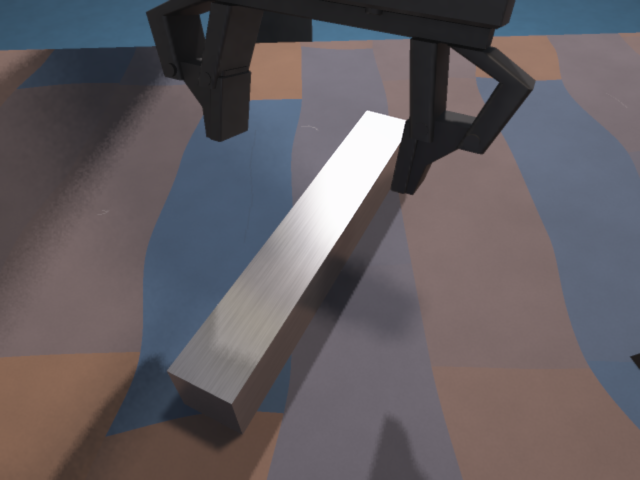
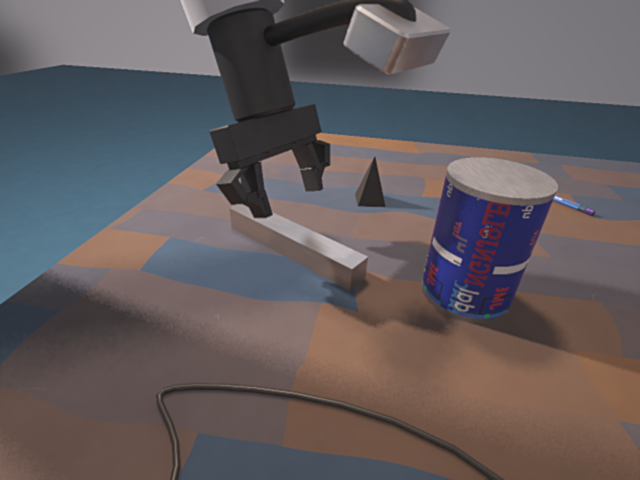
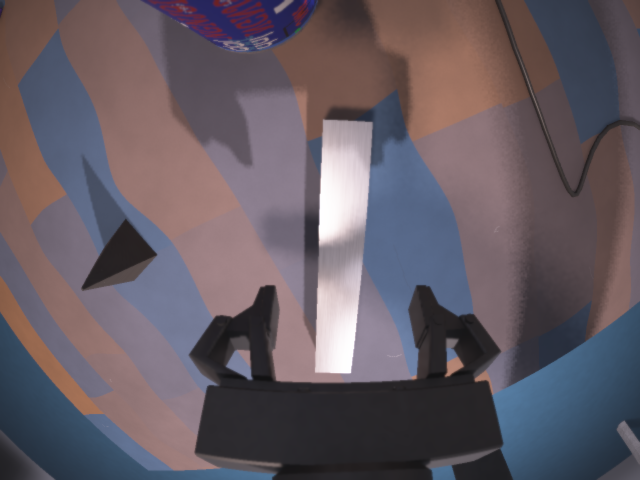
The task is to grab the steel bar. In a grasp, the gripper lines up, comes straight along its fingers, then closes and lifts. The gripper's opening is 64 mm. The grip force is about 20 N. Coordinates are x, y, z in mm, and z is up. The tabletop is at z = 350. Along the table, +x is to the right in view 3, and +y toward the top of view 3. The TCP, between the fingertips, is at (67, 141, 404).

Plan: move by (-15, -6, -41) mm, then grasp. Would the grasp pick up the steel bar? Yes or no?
Yes
